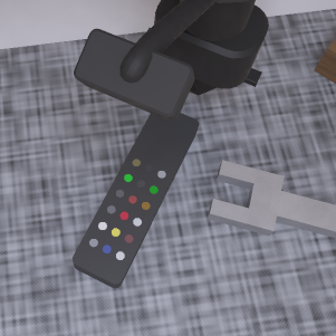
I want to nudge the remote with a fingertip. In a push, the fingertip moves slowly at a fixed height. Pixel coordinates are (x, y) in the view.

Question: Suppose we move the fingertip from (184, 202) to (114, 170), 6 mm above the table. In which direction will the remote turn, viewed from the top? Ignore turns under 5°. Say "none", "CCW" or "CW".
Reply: CCW
